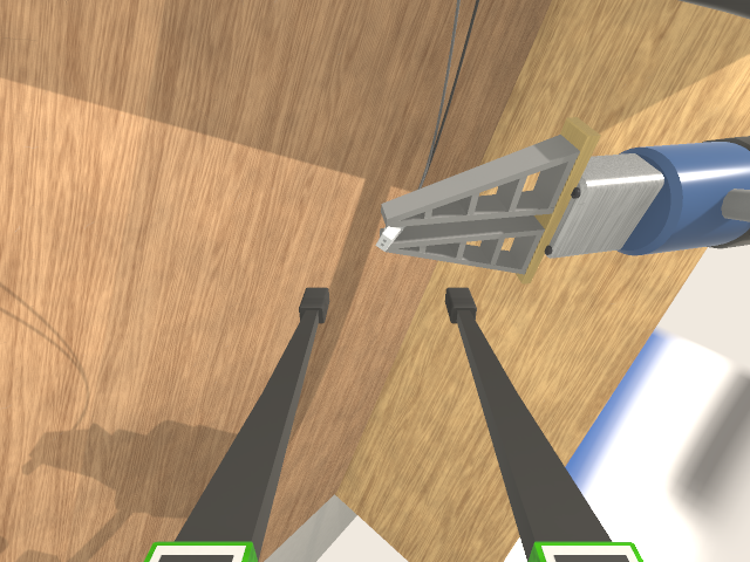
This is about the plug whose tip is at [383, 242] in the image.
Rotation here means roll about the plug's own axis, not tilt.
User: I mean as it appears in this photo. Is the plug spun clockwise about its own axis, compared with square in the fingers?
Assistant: yes
